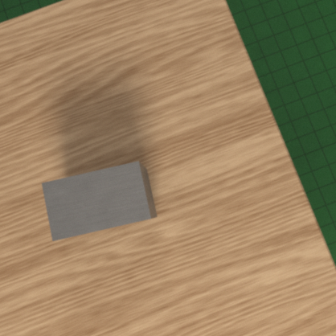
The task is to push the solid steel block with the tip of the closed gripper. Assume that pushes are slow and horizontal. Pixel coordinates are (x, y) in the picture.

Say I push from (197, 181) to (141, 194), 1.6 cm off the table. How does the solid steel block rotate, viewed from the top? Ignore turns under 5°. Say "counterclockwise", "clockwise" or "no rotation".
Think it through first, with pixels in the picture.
In the picture, it goes mostly left.
The center of mass is at (104, 201).
The push's line passes through the center of mass.
Pushing left, through the center of mass, slides it with almost no turn.
Answer: no rotation
